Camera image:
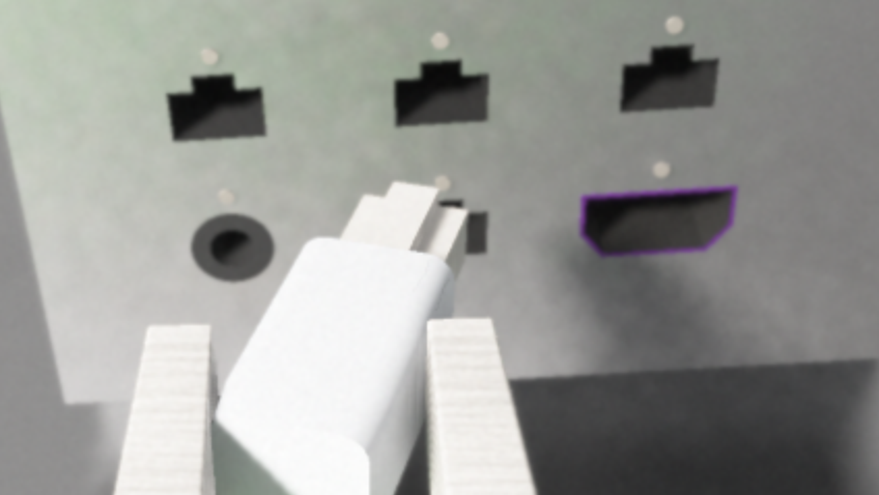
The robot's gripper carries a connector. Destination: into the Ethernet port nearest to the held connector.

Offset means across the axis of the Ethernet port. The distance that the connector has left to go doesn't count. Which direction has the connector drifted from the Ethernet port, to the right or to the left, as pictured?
It has drifted to the left.
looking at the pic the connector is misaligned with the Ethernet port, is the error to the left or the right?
to the left
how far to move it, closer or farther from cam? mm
farther, 3.5 mm
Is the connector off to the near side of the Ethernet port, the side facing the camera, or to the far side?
near
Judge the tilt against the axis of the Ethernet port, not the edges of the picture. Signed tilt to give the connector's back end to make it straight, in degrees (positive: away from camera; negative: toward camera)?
+5°
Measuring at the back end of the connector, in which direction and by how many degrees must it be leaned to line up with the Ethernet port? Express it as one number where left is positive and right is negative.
-18°
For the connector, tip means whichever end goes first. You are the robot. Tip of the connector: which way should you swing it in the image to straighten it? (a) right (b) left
b
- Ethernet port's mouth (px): [441, 100]
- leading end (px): [415, 227]
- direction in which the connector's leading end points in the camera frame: [0.31, -0.61, 0.73]
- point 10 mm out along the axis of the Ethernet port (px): [447, 142]
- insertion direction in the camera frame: [0.00, -0.66, 0.75]
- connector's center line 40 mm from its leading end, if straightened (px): [440, 475]
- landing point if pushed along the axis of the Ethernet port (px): [400, 81]
